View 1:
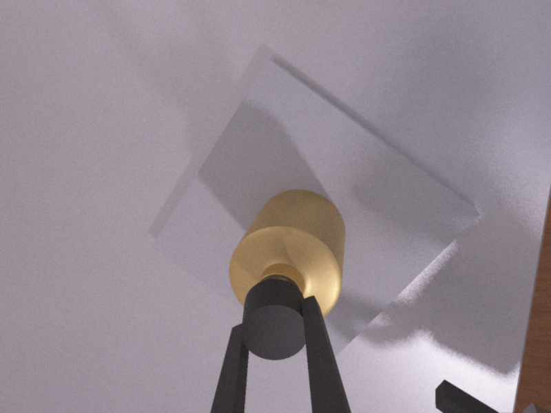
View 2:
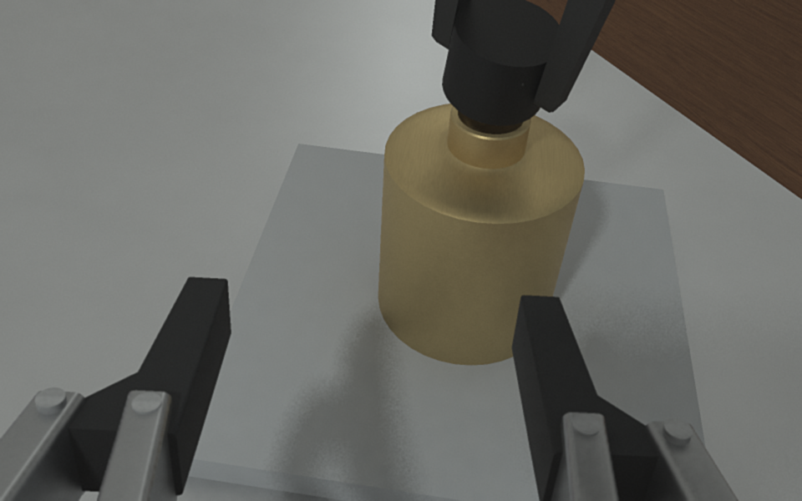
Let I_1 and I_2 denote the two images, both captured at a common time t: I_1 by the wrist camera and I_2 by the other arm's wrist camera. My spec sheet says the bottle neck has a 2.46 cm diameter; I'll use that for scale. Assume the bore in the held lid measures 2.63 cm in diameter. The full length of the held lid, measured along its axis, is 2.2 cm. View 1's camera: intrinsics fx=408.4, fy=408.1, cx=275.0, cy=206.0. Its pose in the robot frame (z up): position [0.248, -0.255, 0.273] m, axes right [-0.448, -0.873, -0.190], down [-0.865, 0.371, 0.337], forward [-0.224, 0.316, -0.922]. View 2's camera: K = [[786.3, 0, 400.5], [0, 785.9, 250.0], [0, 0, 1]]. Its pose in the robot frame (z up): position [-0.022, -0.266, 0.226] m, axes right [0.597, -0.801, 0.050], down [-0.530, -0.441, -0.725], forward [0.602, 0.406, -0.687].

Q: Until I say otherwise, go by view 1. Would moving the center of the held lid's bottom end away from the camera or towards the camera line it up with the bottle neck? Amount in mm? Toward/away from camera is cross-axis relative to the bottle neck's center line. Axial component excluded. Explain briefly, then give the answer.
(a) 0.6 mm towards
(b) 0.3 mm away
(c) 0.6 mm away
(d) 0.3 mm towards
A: View 1: leading end at [274, 304], bottle neck at [278, 294]
View 2: leading end at [492, 89], bottle neck at [490, 115]
Let g be the gap along the axis, d the offset away from view 1's camera, and s the offset to the right in view 1
s ≈ -0.1 mm
In view 1 it looks 5.5 mm out along the axis: 0.56 g + 0.83 d = 5.5
In view 2 it looks 7.4 mm out along the axis: 0.84 g - 0.18 d - 0.51 s = 7.4
Solving: g = 8.9 mm, d = 0.6 mm
Answer: a

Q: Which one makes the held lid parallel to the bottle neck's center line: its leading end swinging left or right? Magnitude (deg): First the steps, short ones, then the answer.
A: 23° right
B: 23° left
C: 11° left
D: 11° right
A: Leading end at [274, 304]
20 mm back along its center line: [274, 330]
If it were straight, that would be at [266, 329]
The difference has a component of 8.3 px right
At about 2.21 px/mm, that's 8.3 / 2.21 = 3.8 mm
Its rear end leans asin(3.8 / 20) = 11° that way, so its leading end points left
Answer: D

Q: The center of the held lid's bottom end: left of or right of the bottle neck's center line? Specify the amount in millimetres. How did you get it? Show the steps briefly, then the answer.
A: Leading end at [274, 304], bottle neck at [278, 294]
Gap along the axis ≈ 8.9 mm
Pushed straight on, it lands at [278, 295]
Its miss has a component of 0.2 px left
Scale that way ≈ 1.93 px/mm
Offset = 0.2 / 1.93 = 0.1 mm
Answer: 0.1 mm left
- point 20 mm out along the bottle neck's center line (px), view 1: [270, 317]
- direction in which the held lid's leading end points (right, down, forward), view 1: [0.00, -0.36, 0.93]
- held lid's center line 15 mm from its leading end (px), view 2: [503, 49]
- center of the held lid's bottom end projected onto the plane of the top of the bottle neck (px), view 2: [488, 115]

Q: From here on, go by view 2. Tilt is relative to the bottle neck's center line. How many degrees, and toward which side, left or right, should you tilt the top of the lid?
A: 6 degrees, left

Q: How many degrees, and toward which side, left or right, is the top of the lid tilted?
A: 6 degrees, right
